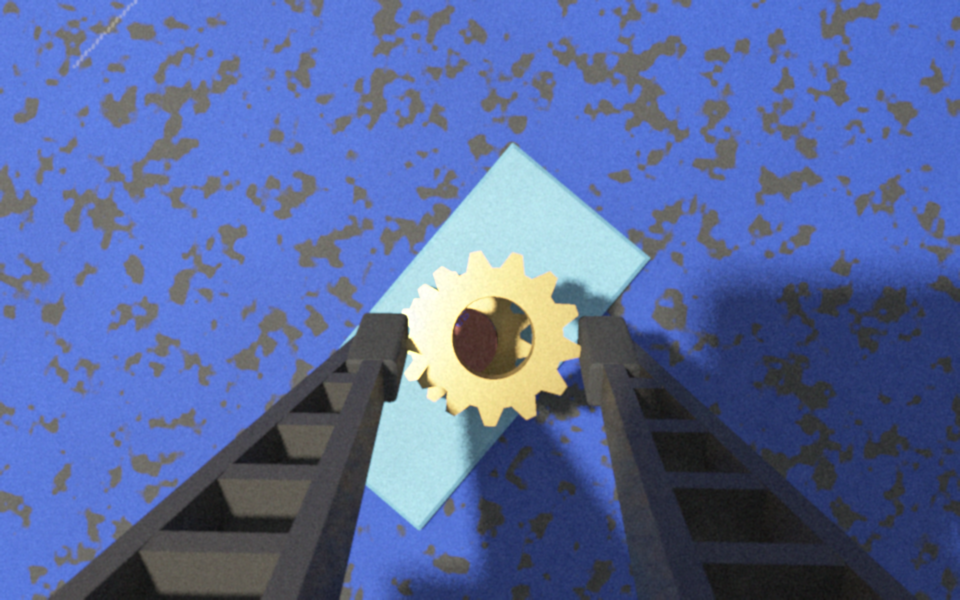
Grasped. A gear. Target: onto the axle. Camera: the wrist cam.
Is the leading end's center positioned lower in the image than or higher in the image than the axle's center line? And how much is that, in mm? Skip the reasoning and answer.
Higher, 1.7 mm

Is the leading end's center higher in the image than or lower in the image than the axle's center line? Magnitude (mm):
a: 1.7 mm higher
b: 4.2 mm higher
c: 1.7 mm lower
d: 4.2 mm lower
a

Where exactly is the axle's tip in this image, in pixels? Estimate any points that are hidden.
(462, 342)

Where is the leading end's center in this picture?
(493, 336)

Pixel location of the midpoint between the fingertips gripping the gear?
(493, 332)

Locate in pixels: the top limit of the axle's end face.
(462, 308)

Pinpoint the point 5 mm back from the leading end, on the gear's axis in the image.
(493, 337)

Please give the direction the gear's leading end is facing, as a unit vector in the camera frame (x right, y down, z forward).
[0.02, 0.01, 1.00]

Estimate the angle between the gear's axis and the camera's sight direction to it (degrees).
2°

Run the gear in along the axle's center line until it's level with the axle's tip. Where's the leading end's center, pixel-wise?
(493, 333)
